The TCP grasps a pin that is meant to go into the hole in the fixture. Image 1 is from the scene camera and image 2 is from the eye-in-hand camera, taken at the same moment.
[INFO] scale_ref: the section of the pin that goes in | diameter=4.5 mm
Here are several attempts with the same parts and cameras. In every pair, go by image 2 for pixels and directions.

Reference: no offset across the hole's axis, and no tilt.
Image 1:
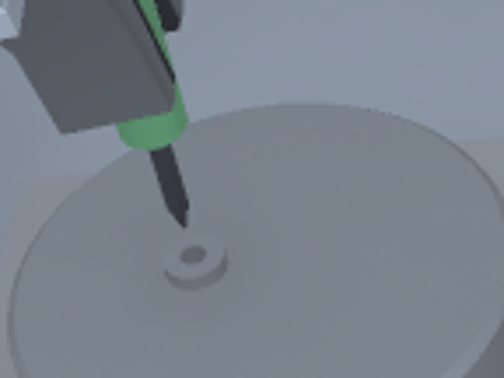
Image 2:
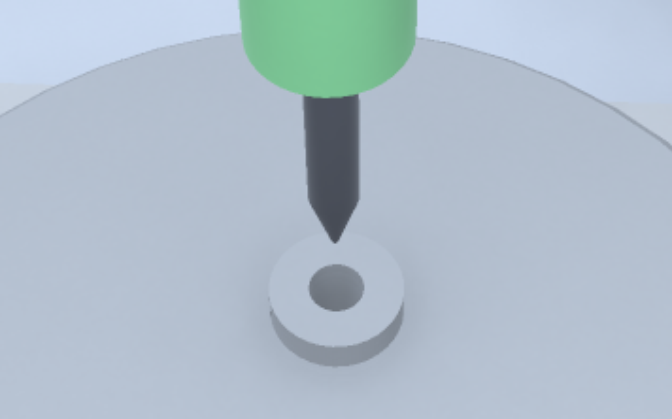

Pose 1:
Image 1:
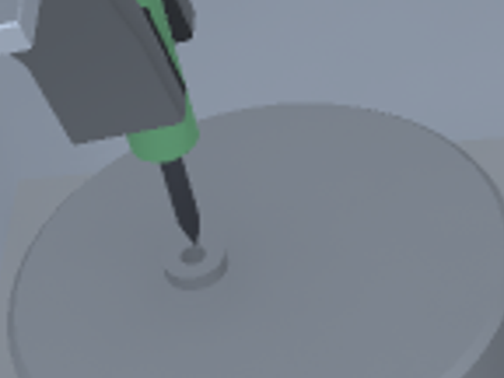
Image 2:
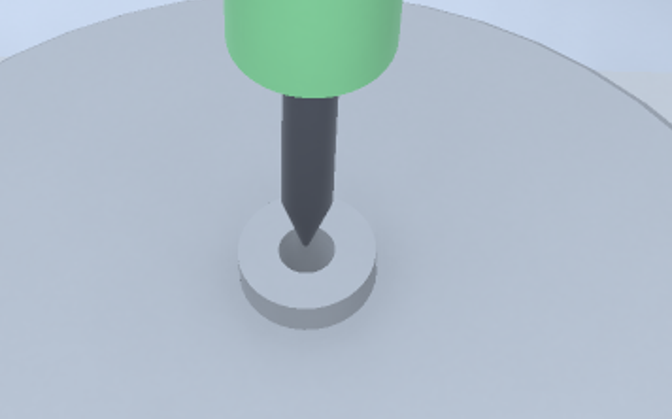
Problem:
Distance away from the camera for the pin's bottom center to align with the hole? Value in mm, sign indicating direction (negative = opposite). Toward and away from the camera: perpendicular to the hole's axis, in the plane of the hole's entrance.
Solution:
+1.2

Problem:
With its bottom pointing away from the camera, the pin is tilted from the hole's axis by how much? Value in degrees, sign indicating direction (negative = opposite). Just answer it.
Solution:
0

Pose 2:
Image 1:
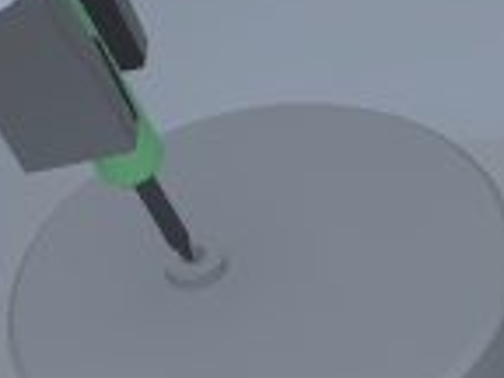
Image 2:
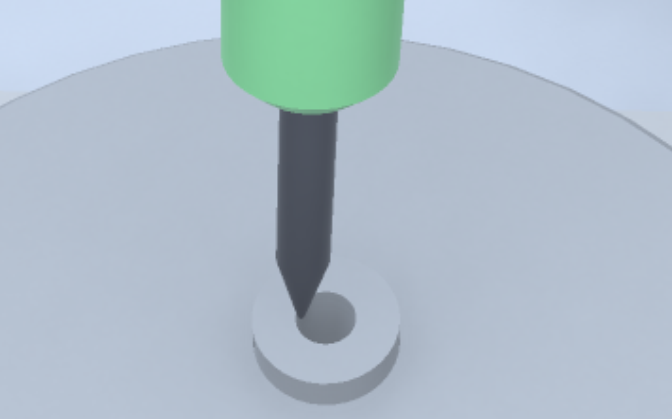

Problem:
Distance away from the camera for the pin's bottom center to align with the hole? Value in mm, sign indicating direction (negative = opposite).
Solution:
-0.2

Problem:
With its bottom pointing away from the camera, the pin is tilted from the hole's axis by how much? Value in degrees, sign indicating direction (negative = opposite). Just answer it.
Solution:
-12

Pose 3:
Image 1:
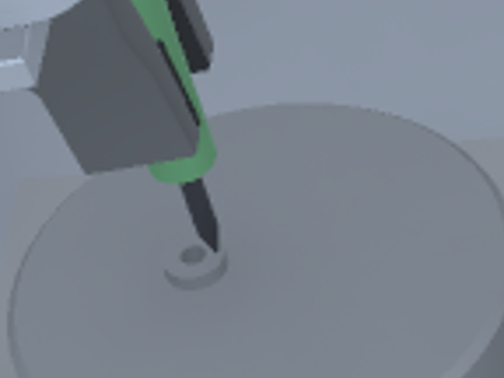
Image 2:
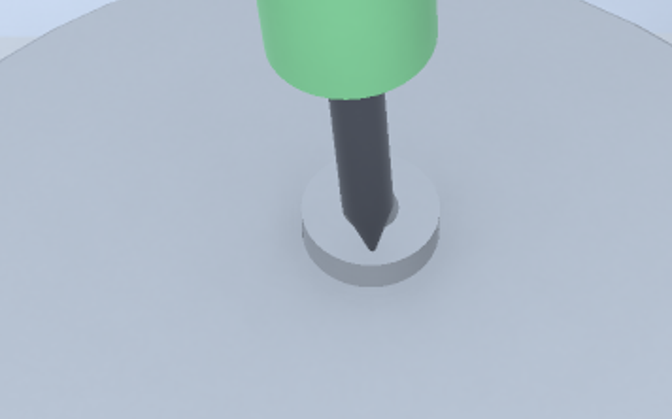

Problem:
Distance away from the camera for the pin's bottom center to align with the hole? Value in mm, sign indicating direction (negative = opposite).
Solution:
+4.7

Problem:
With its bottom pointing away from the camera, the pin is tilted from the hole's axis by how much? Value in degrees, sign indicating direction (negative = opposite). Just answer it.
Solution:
-1

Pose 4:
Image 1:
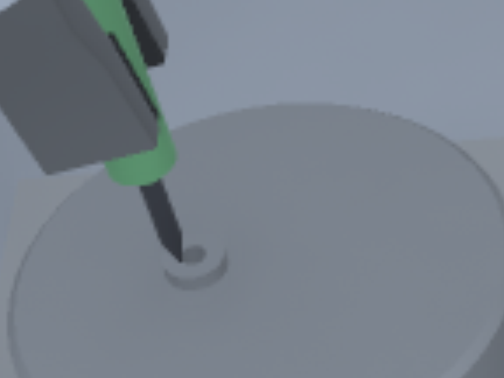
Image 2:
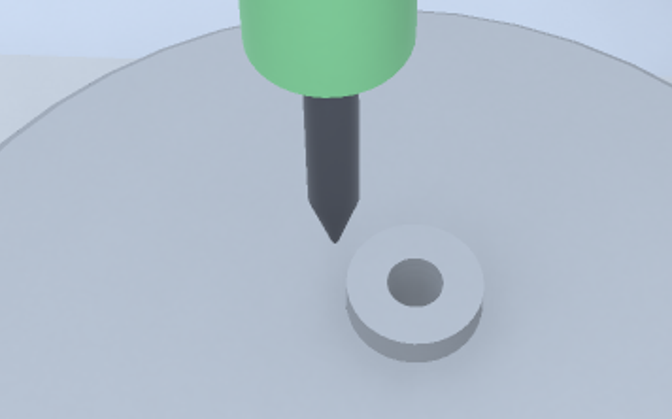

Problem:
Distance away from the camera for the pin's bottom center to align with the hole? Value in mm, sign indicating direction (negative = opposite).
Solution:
-0.8

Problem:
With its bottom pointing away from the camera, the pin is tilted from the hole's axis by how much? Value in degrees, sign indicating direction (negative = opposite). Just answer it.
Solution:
-3
